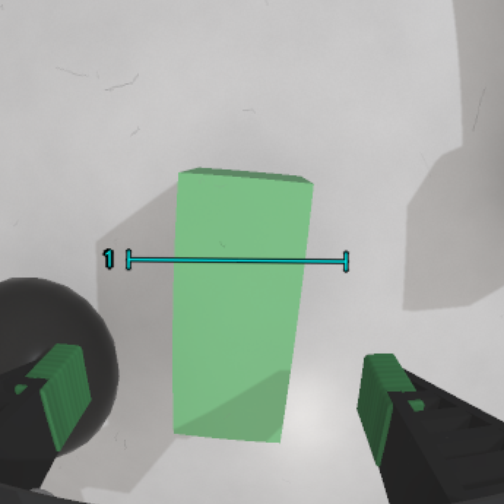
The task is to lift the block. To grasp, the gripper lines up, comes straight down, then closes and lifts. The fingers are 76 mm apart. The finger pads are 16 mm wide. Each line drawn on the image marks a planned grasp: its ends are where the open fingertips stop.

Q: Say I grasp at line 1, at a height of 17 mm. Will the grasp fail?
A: No
